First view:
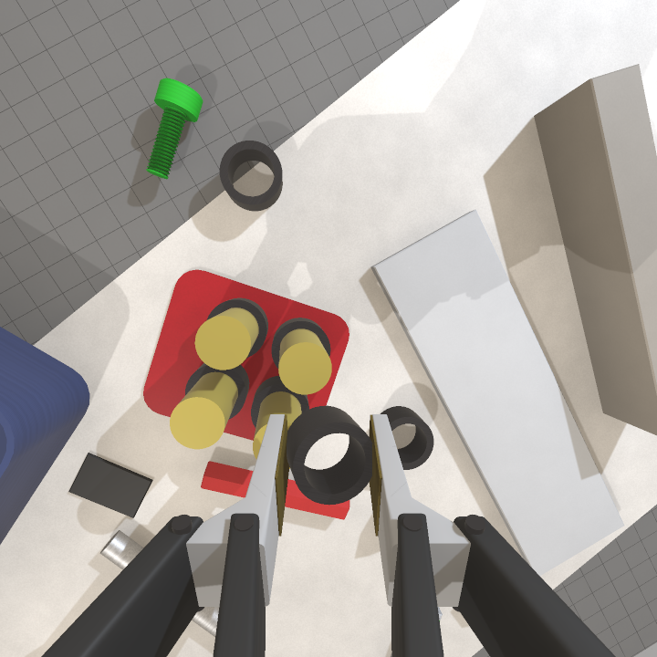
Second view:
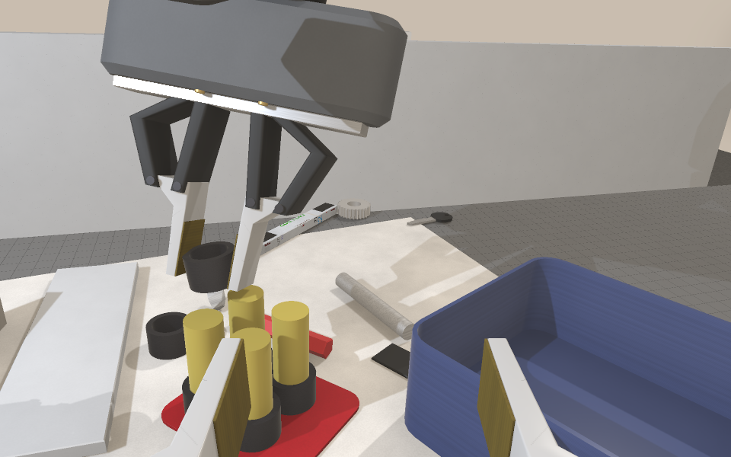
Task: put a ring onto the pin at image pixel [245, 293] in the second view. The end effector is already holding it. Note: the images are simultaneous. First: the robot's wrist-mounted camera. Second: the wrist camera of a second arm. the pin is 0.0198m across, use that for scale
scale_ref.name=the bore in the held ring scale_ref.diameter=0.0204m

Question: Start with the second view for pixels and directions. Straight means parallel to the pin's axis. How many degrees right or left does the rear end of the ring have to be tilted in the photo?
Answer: 8° right.
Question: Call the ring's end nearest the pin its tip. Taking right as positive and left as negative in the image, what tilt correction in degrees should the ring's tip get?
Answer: -8°
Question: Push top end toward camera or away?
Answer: toward
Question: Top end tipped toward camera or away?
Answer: away
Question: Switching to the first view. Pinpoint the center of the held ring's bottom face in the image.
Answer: (322, 442)
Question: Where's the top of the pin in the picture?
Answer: (279, 446)
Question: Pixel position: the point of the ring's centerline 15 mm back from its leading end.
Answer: (333, 460)
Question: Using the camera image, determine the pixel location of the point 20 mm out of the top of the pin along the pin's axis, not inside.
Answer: (278, 470)
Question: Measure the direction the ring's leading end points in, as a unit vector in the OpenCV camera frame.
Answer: [-0.25, -0.12, 0.96]
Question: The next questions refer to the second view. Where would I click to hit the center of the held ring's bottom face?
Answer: (215, 281)
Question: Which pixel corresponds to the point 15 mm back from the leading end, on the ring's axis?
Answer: (209, 256)
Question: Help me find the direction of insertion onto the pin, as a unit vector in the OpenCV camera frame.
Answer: [-0.04, 0.92, 0.39]
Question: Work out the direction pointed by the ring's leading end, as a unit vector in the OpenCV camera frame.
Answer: [0.11, 0.93, 0.35]
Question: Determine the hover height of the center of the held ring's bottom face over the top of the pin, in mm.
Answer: 7.1 mm
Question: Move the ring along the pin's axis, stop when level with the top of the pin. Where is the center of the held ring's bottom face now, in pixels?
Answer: (216, 292)
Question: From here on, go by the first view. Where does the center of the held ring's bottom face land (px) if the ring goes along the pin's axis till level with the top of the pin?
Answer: (320, 435)
